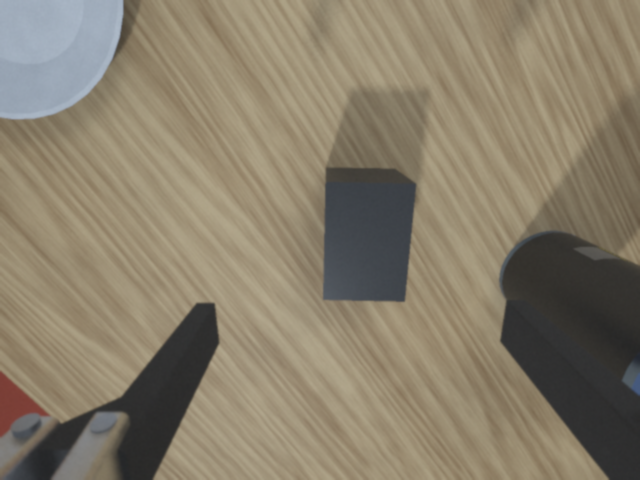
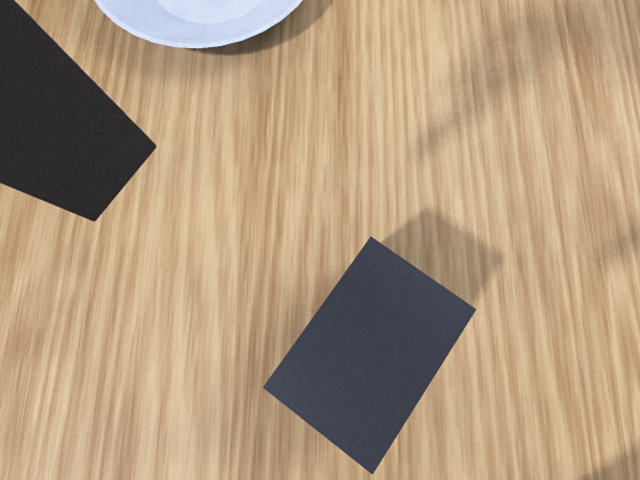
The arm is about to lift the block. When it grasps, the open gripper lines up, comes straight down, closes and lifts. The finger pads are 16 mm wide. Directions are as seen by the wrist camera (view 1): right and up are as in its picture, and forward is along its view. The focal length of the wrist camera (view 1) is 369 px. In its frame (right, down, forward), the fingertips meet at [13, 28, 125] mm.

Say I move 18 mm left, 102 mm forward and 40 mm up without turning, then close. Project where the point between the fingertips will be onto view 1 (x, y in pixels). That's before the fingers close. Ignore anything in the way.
[311, 220]

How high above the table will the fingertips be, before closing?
32 mm

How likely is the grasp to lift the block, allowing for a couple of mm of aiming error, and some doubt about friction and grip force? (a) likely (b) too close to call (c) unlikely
c
